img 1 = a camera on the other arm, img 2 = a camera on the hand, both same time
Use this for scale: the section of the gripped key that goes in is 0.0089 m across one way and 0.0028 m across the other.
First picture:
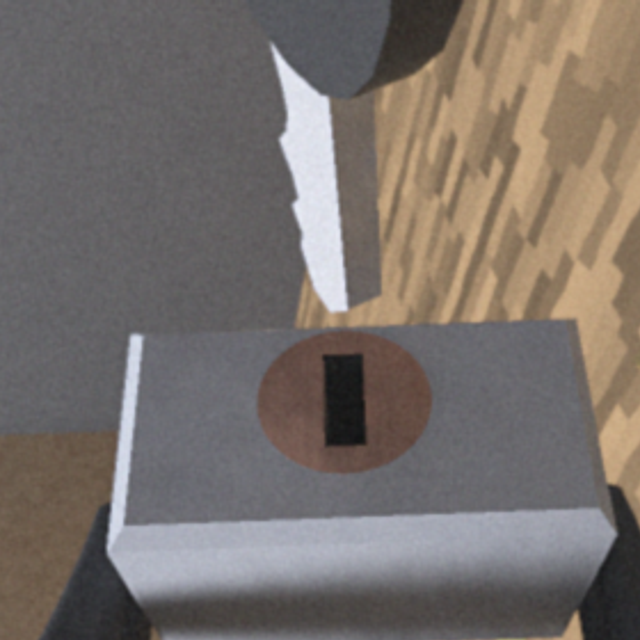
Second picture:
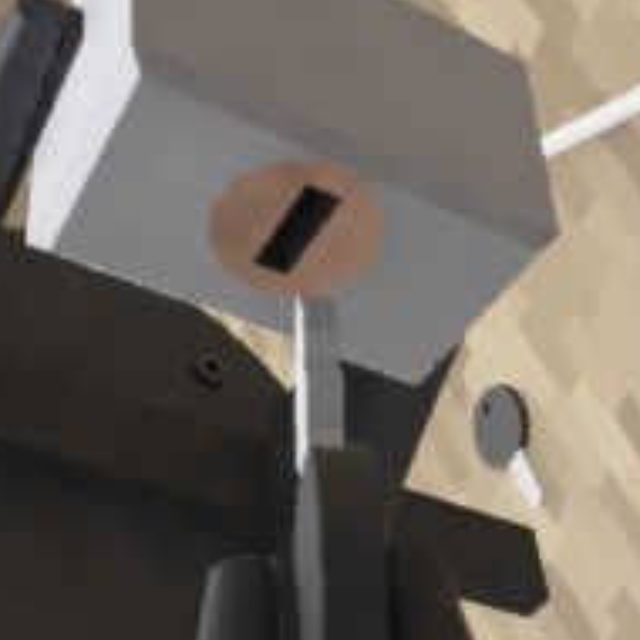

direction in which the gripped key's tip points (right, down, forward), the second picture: [-0.03, -0.85, 0.53]
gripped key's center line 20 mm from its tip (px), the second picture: [325, 507]
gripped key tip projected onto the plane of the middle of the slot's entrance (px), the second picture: [308, 215]

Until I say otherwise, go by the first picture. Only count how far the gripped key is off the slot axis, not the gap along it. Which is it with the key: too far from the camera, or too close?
Too far from the camera, 2.0 mm.

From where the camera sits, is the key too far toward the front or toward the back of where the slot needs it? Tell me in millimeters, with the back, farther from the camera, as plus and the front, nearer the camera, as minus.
+2.0 mm
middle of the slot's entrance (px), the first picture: [344, 399]

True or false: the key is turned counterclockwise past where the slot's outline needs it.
True
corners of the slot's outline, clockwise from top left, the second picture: [307, 182], [344, 198], [287, 276], [251, 262]
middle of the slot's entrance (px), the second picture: [296, 231]
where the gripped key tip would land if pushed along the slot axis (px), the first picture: [344, 380]
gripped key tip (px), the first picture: [339, 293]
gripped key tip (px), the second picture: [314, 308]
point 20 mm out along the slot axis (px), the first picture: [333, 212]
